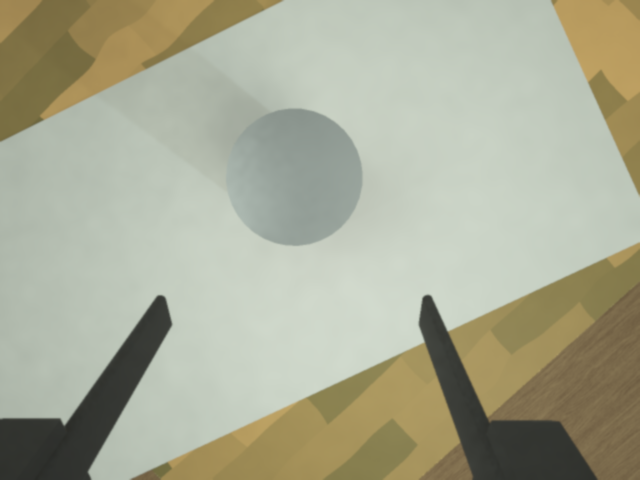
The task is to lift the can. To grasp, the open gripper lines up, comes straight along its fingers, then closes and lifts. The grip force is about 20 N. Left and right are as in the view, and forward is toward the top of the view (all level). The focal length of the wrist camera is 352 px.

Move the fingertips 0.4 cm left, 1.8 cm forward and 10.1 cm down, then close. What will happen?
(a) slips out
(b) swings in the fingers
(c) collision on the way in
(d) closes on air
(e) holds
a

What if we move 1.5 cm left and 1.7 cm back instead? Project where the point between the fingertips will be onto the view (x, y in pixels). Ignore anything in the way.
(247, 360)

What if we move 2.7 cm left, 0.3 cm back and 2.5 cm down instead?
(233, 302)
